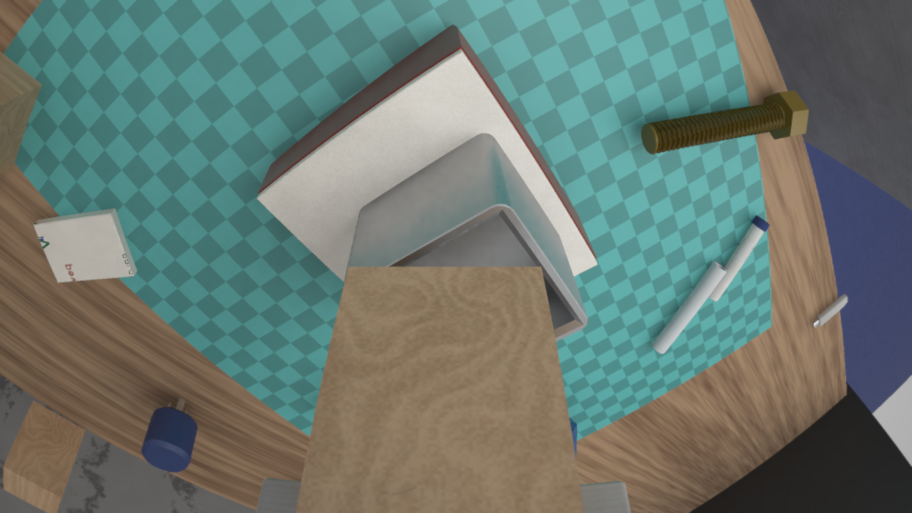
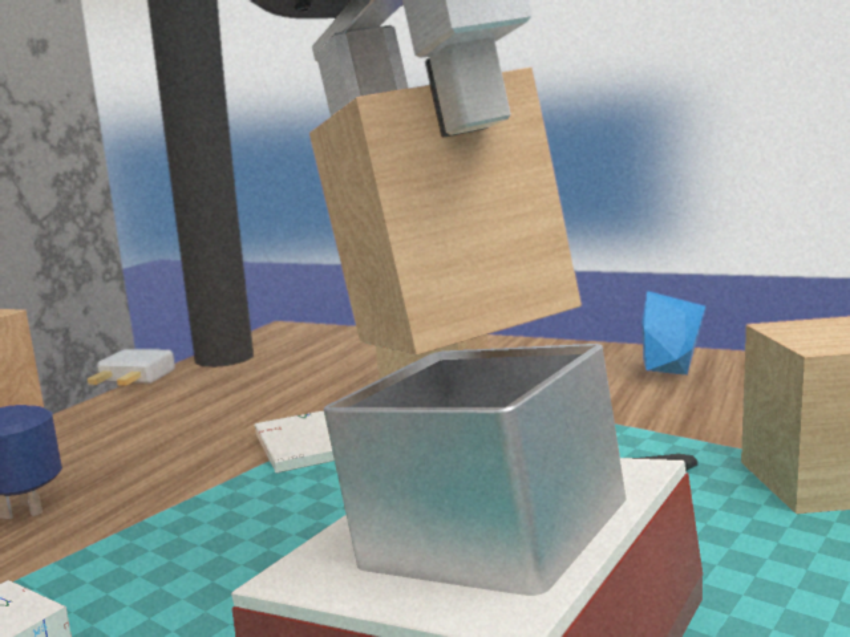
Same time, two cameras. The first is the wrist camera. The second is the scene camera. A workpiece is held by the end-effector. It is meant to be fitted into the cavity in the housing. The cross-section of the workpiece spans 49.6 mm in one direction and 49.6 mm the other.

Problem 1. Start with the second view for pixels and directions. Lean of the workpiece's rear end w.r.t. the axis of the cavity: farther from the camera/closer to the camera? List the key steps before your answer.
If it were straight, the workpiece would be seen about 80° from end-on
It's seen about 82° from end-on
Its rear end leans 82 - 80 = 2° farther from the camera, so its leading end points closer to the camera
=> Farther
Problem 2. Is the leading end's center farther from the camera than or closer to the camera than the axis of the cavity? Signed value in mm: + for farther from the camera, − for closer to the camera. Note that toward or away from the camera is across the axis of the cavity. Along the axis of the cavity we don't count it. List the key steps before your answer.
The second view: leading end at (463, 325), cavity at (465, 375)
The first view: leading end at (445, 330), cavity at (470, 313)
Let g be the gap along the axis, d the offset away from the second view's camera, and s the offset to the right in the second view
s ≈ 2.1 mm
In the second view it looks 14.4 mm out along the axis: 0.97 g + 0.23 d = 14.4
In the first view it looks -7.5 mm across the axis (right is positive): -0.89 d + 0.46 s = -7.5
Solving: g = 12.6 mm, d = 9.5 mm
=> 9.5
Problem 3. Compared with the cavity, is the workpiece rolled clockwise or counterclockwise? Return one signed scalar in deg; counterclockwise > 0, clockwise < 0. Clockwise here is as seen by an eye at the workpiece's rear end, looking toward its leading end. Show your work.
Across its leading end, its midline runs from (385, 348) to (536, 304)
Matched to the cavity, that would run from (416, 347) to (504, 306)
So it's rolled about 34° clockwise
=> -34
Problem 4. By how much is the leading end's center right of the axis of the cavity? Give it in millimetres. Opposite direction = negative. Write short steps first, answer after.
Leading end at (463, 325), cavity at (465, 375)
Gap along the axis ≈ 12.5 mm
Pushed straight in, it lands at (471, 366)
Its miss has a component of 7.4 px right
Scale that way ≈ 3.48 px/mm
Offset = 7.4 / 3.48 = 2.1 mm
=> 2.1
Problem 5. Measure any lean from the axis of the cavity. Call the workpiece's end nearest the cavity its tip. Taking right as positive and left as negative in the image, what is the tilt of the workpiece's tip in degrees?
2°
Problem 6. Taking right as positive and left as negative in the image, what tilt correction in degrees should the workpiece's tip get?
-2°
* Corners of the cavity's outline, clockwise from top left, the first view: (354, 298), (499, 218), (576, 323), (448, 381)
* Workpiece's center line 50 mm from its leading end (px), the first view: (443, 493)
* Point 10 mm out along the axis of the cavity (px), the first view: (472, 336)
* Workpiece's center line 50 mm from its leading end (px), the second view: (425, 155)
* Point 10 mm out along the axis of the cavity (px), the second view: (459, 341)
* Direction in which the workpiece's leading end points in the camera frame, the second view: [0.22, 0.97, 0.13]
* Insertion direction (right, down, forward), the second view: [0.19, 0.97, 0.16]
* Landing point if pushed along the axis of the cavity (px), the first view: (444, 300)
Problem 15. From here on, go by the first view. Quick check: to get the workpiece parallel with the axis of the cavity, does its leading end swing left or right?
Left
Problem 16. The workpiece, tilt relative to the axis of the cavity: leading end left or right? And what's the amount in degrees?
Right, 2°
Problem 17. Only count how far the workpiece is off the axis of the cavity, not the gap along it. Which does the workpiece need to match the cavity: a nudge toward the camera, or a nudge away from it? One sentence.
It needs a nudge away from the camera.
